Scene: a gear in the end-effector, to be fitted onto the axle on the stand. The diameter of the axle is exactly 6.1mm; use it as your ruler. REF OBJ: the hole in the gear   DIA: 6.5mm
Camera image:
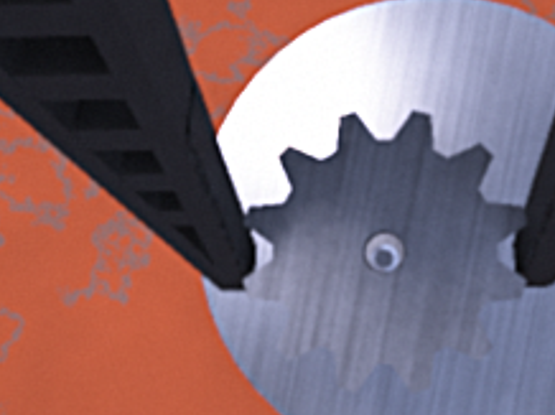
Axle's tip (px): [384, 258]
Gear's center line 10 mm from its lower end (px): [384, 252]
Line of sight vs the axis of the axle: 3°
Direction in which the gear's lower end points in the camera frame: [0.03, -0.03, 1.00]

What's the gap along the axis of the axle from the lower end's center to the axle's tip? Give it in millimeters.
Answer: Hard to tell when looking along the axis: about 29 to 45 mm. A side view would settle it.
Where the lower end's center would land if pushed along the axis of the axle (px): [384, 260]

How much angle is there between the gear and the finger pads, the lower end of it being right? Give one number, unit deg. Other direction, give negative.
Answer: 0

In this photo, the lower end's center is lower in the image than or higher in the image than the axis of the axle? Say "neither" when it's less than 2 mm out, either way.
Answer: neither
